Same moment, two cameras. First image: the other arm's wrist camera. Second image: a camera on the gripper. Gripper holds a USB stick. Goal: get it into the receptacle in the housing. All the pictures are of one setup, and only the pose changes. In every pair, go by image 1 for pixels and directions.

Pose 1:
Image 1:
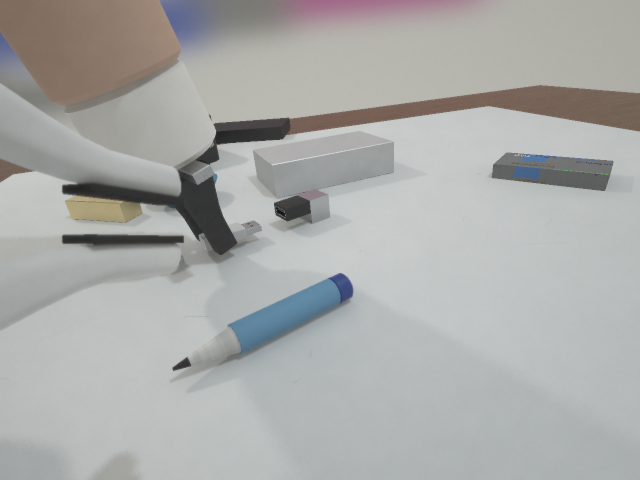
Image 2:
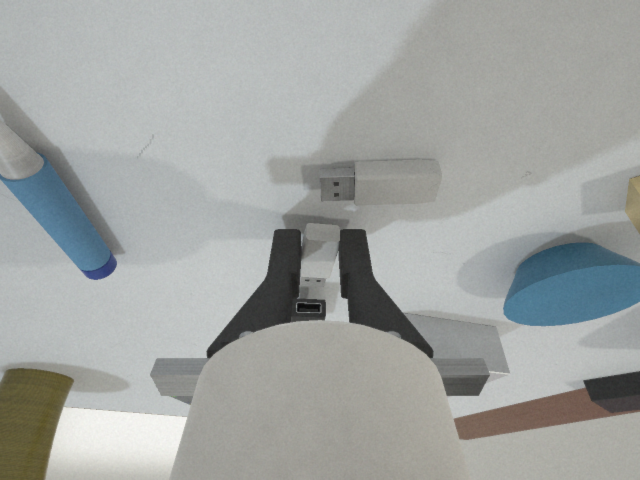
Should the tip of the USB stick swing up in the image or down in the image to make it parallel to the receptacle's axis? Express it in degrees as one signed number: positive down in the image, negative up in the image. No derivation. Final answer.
-1

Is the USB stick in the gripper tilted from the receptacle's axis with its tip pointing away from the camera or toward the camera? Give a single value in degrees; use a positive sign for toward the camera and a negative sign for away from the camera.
3

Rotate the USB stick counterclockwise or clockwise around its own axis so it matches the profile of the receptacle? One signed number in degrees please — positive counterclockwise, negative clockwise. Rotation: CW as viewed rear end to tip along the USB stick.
-1

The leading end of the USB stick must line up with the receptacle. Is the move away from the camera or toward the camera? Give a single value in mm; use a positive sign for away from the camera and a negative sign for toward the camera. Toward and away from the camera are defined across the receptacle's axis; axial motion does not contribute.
-2.0

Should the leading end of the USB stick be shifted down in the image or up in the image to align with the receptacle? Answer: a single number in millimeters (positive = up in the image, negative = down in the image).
3.8
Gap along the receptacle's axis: 19.3 mm

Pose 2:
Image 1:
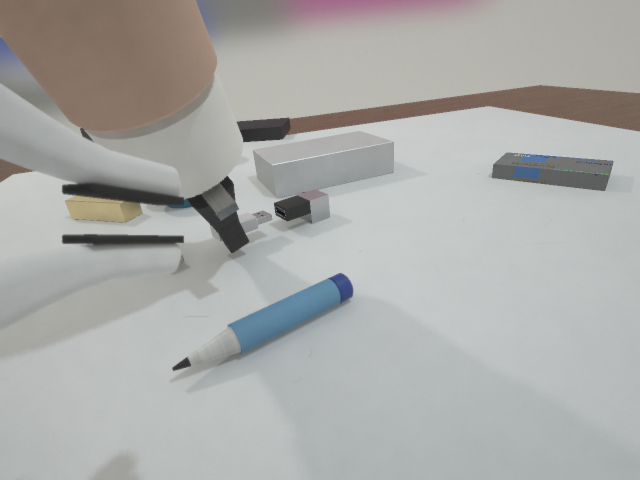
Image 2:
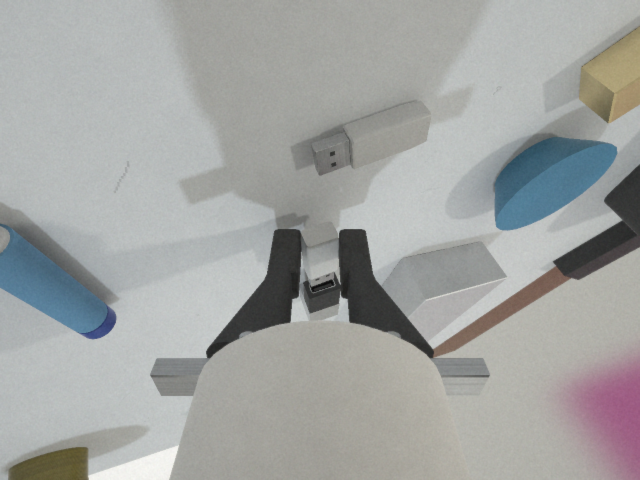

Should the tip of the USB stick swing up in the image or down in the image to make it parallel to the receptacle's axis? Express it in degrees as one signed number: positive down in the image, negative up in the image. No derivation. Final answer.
1

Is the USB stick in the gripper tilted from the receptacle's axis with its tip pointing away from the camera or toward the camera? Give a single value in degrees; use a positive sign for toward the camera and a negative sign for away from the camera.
-1

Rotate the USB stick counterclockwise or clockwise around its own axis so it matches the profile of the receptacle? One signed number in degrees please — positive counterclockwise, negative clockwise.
-2

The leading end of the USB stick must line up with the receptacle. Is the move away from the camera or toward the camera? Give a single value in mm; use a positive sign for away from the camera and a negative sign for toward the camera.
2.0

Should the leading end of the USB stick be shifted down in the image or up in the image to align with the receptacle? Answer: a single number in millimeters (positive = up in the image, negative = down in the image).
-0.9
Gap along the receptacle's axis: 11.2 mm

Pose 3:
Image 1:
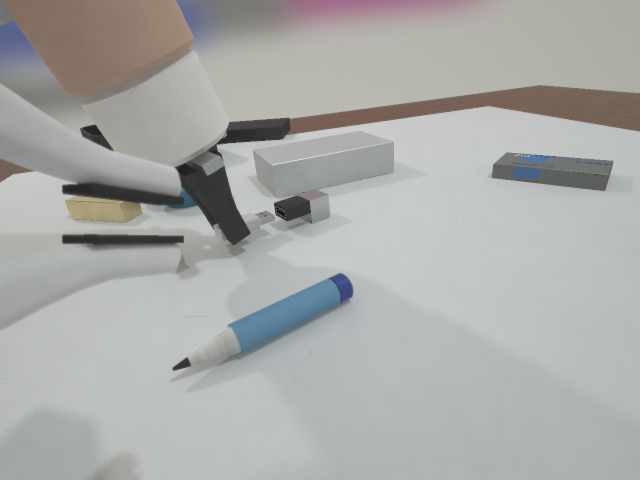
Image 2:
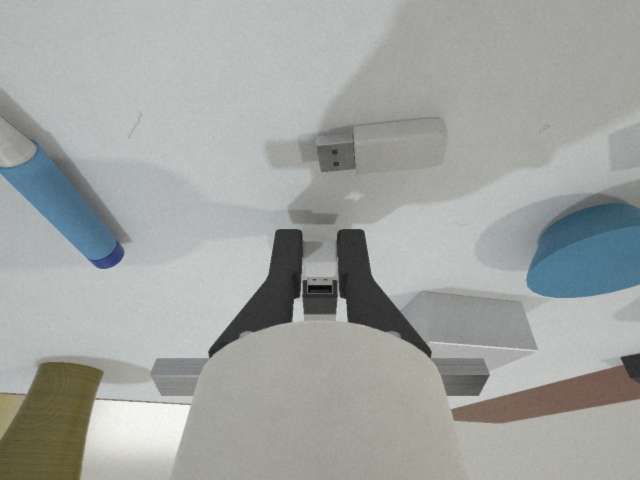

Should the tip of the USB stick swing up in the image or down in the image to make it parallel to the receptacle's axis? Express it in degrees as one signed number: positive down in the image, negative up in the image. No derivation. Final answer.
0

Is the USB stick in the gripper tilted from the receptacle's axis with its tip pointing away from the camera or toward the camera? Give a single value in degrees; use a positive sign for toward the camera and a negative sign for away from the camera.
0

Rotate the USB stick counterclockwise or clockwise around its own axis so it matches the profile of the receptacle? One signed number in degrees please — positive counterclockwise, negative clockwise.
0

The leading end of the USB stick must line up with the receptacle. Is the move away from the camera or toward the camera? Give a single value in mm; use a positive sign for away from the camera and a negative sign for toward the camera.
0.0

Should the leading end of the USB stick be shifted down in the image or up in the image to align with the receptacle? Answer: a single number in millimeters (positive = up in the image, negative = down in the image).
0.0
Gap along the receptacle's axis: 8.3 mm

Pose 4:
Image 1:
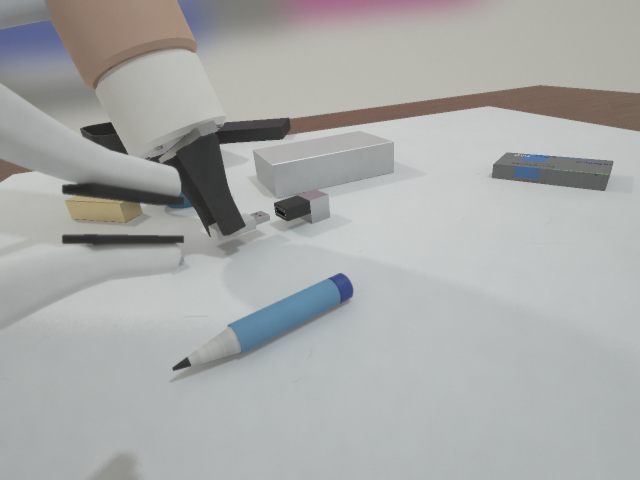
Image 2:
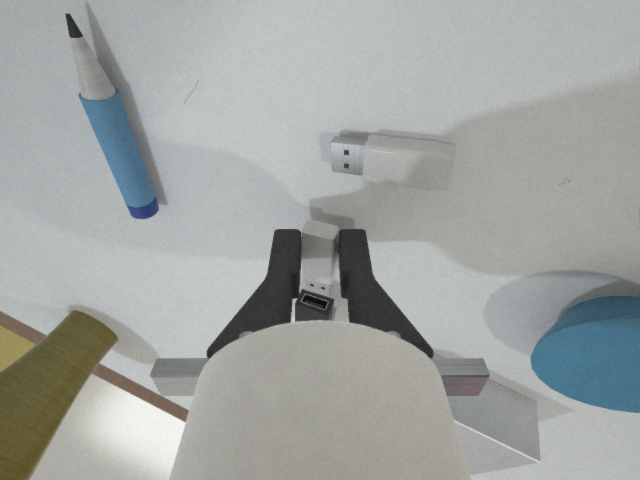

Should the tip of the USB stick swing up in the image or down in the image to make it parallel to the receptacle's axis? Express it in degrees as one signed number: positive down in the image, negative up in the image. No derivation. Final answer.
1

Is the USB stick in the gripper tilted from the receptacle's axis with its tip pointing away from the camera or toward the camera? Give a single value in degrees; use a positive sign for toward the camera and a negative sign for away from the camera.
-2

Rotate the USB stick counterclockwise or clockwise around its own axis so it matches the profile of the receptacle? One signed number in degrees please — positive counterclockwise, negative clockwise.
-1

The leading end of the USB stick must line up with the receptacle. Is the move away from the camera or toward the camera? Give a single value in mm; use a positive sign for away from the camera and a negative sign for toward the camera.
-1.2

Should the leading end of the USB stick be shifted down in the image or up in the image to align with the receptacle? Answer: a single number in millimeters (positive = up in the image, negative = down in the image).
-1.2
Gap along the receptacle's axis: 11.5 mm

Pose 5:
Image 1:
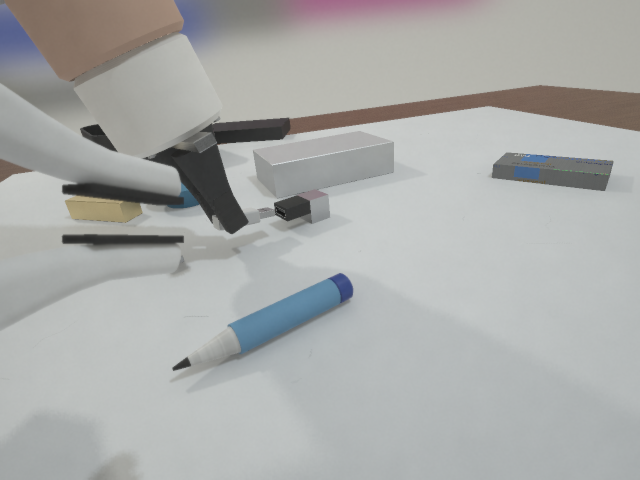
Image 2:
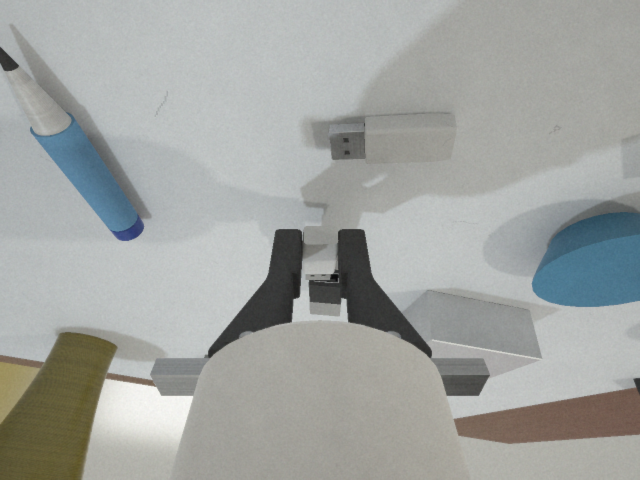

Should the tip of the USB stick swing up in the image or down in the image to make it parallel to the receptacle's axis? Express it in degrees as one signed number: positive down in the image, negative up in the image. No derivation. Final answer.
-6

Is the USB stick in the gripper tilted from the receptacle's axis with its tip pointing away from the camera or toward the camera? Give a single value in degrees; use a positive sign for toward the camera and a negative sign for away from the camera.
0

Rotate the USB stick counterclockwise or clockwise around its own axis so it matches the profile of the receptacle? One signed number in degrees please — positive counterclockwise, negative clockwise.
-7

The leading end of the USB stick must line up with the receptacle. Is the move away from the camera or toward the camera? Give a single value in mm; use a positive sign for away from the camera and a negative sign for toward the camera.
5.7

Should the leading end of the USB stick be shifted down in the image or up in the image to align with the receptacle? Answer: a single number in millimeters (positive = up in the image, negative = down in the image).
-2.5
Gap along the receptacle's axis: 9.3 mm

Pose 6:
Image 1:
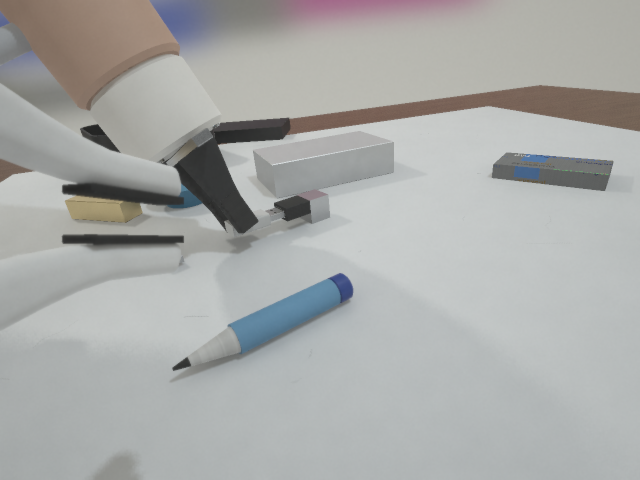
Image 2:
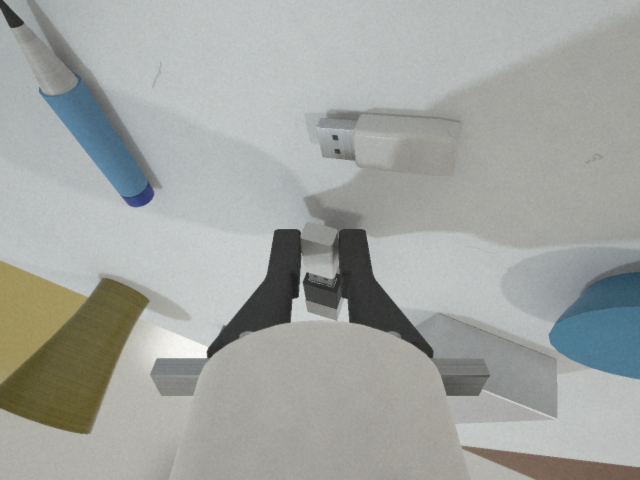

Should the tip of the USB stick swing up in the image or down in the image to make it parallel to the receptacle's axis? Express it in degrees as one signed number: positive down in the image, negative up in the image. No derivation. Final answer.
0

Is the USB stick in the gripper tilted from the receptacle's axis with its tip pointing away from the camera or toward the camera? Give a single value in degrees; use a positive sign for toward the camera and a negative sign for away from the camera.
0

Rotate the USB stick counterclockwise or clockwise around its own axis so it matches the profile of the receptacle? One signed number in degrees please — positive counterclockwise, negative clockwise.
0

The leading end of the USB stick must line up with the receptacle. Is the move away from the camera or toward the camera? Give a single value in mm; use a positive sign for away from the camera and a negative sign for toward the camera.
0.0

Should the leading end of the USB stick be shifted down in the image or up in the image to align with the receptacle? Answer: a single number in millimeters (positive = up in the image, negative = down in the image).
0.0
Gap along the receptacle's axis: 0.2 mm
